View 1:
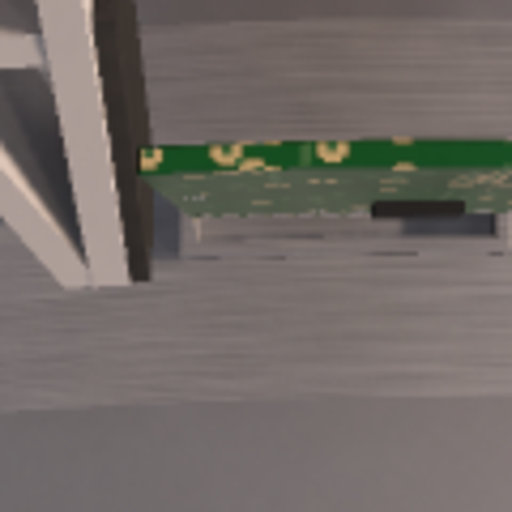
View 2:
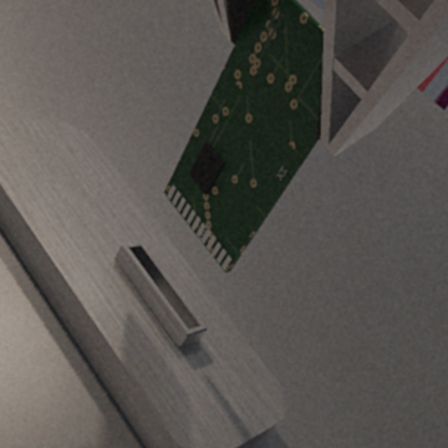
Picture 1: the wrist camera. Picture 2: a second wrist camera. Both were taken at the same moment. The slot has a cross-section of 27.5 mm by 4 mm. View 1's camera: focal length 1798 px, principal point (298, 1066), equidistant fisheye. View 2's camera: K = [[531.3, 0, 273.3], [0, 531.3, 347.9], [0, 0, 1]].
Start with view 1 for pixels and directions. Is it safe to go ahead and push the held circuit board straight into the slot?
Yes. It's lined up and straight, so push it straight in.
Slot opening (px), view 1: (346, 216)
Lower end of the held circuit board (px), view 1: (348, 205)
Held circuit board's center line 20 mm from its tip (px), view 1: (355, 188)
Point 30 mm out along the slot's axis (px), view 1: (356, 196)
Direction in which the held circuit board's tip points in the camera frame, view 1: [0.00, -0.41, 0.91]
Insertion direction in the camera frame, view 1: [0.00, -0.41, 0.91]
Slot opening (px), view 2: (164, 286)
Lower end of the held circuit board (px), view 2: (196, 232)
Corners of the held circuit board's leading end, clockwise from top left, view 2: (163, 193), (168, 193), (230, 272), (225, 273)
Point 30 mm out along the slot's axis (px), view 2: (215, 195)
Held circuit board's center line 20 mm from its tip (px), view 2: (235, 161)
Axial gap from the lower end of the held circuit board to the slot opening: 19.2 mm
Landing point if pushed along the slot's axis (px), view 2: (164, 286)
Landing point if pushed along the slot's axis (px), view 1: (343, 217)
